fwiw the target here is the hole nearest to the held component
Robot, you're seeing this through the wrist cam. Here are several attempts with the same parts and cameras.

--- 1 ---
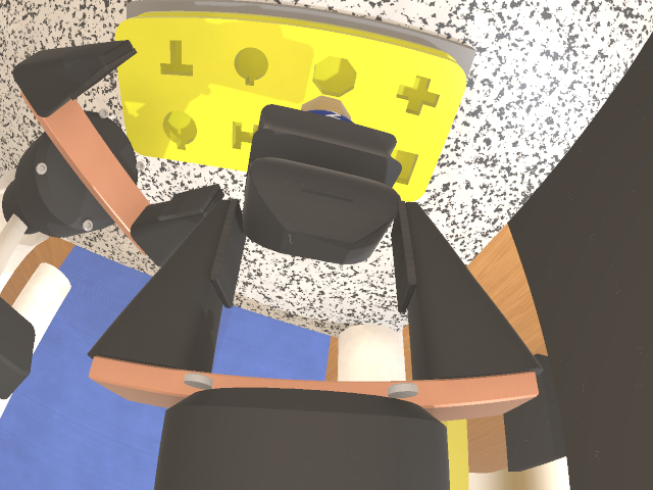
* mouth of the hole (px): x=334, y=76
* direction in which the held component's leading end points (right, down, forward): [0.03, -0.79, 0.61]
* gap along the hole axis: 33.5 mm

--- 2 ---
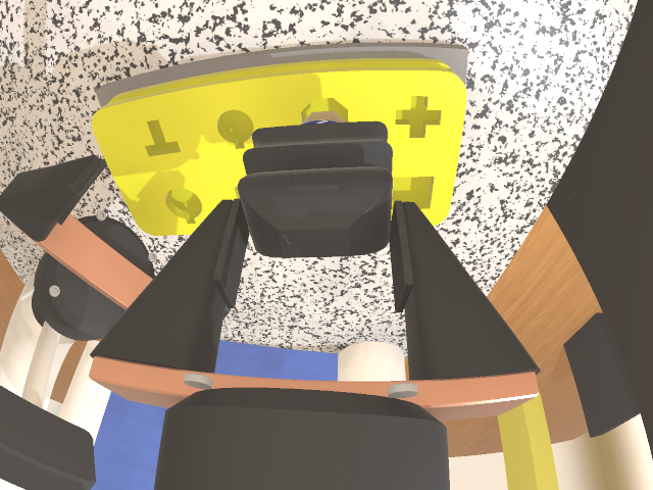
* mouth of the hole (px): x=325, y=119
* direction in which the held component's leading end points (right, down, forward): [0.03, -0.70, 0.71]
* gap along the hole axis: 9.4 mm

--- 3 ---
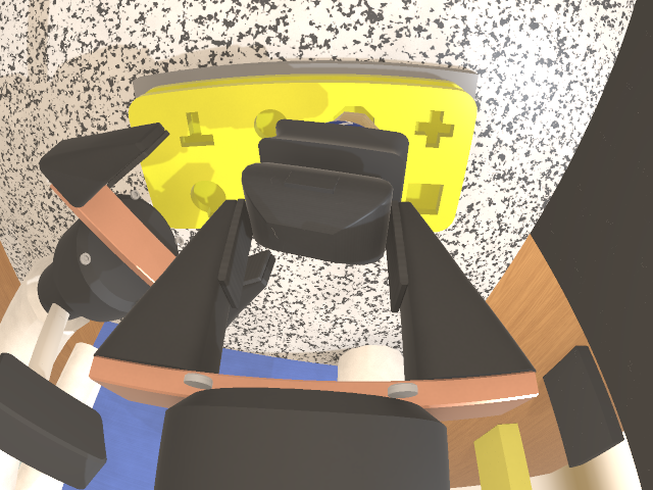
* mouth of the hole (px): x=353, y=125
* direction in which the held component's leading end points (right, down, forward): [0.28, -0.68, 0.68]
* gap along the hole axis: 29.7 mm

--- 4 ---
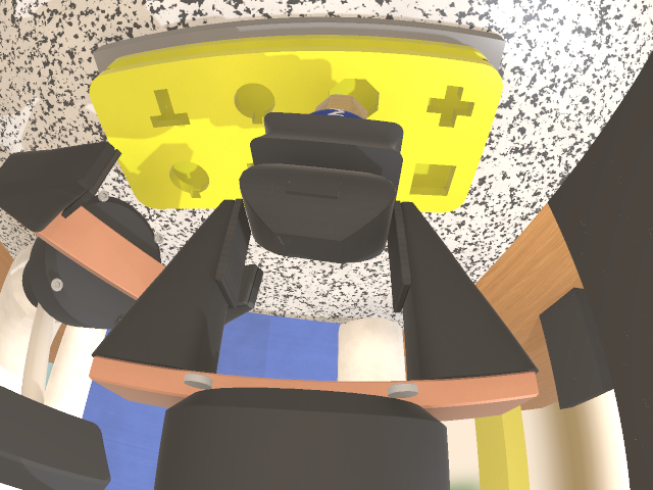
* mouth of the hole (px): x=353, y=100
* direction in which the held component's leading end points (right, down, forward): [0.17, -0.79, 0.59]
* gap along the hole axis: 5.2 mm

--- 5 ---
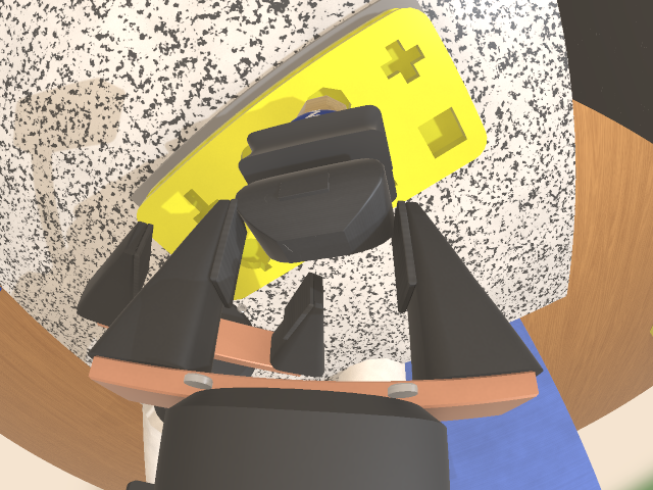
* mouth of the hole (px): x=328, y=109
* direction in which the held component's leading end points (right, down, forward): [0.03, -0.79, 0.61]
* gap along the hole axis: 20.0 mm
